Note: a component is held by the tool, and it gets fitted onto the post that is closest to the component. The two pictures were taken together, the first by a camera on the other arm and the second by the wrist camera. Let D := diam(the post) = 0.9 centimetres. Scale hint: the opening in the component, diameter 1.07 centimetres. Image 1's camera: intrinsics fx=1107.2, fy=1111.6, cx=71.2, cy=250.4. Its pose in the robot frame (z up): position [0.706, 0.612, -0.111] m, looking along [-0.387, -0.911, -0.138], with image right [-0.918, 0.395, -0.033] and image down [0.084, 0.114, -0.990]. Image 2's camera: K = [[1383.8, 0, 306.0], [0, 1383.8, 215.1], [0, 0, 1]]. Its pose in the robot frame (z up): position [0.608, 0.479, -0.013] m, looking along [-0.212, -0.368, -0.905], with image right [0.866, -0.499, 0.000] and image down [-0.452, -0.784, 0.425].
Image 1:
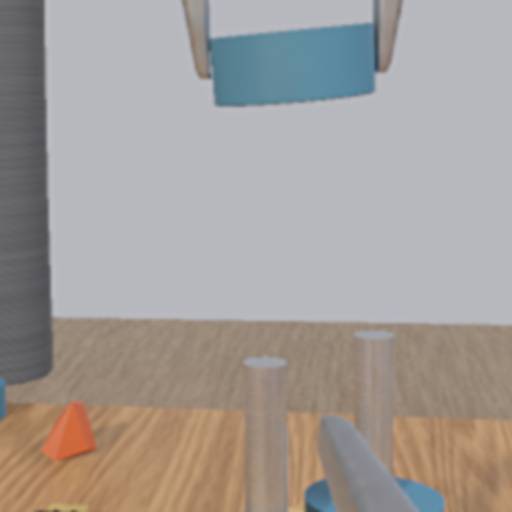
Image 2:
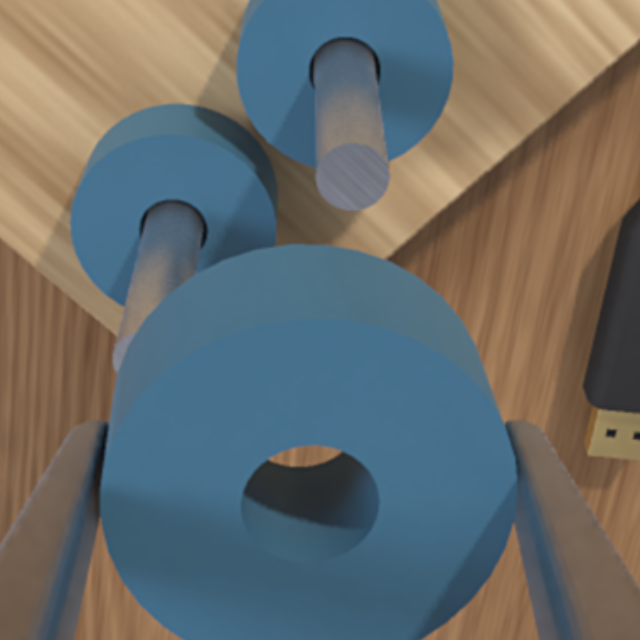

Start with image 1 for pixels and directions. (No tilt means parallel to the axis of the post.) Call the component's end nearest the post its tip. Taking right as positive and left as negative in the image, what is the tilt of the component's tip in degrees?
3°

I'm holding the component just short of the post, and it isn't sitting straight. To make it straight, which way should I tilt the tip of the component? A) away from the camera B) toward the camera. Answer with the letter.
B

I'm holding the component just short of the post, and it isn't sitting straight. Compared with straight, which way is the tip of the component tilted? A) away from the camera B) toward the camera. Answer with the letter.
A
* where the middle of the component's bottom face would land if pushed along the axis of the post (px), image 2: [302, 163]
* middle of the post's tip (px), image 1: [265, 362]
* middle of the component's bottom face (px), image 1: [294, 98]
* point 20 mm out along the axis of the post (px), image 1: [264, 268]
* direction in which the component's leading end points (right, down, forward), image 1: [0.09, 0.98, 0.17]
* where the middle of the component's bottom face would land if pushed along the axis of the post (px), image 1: [295, 364]
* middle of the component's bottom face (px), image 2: [300, 413]

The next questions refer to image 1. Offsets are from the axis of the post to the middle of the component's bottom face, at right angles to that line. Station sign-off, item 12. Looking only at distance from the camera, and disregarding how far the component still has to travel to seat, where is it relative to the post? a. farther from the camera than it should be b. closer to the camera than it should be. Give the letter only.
b
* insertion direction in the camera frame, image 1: [0.03, 0.99, 0.14]
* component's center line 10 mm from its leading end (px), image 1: [291, 48]
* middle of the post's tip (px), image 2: [352, 177]
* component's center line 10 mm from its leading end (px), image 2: [307, 479]
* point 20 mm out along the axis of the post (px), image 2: [358, 250]

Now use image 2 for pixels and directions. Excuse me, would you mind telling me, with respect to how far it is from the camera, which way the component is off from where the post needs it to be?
Too near the camera

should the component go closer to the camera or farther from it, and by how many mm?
farther from the camera, 2.0 mm

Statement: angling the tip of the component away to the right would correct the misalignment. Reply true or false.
true
